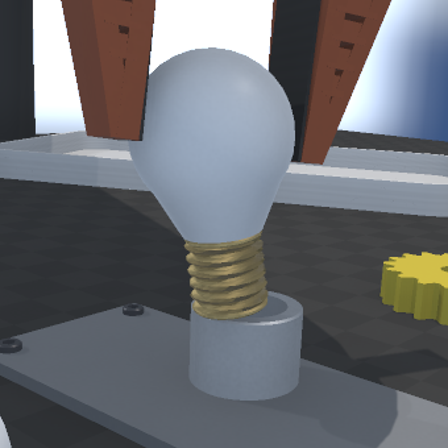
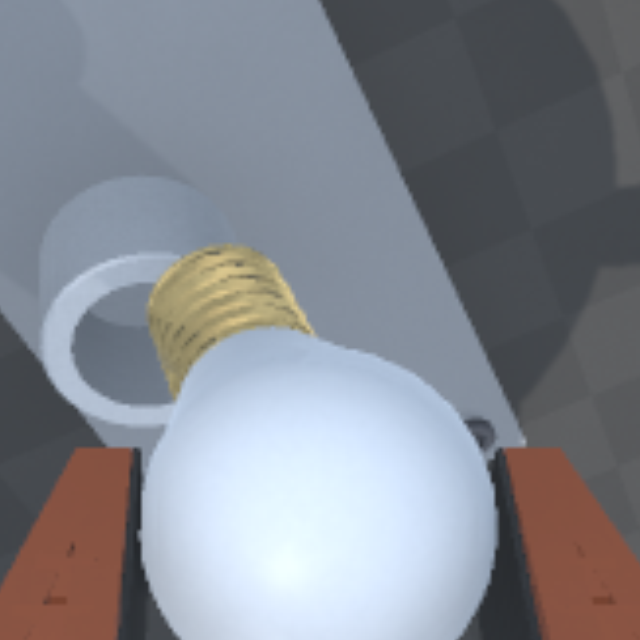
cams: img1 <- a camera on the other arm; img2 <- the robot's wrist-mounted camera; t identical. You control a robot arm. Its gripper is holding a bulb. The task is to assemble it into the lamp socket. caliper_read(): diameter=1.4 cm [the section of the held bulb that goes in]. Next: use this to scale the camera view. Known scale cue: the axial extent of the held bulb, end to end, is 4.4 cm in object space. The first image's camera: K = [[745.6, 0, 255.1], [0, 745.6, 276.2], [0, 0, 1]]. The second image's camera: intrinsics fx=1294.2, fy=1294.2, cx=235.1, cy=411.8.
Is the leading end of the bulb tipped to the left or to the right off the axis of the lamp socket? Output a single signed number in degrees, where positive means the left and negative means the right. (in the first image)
-8
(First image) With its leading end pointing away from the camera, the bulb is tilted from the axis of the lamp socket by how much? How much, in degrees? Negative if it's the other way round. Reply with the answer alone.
3
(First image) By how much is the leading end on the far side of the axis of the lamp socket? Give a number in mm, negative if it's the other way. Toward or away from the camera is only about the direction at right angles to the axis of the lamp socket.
-8.5
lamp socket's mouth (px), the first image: (247, 304)
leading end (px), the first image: (230, 306)
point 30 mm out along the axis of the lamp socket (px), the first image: (254, 146)
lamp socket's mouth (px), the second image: (149, 346)
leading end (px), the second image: (214, 302)
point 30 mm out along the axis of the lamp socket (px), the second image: (176, 566)
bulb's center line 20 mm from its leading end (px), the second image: (276, 436)
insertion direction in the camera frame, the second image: [-0.12, -0.64, 0.76]
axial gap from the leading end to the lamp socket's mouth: 2.3 mm
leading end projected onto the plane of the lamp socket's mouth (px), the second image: (212, 288)
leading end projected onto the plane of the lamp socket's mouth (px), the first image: (230, 318)
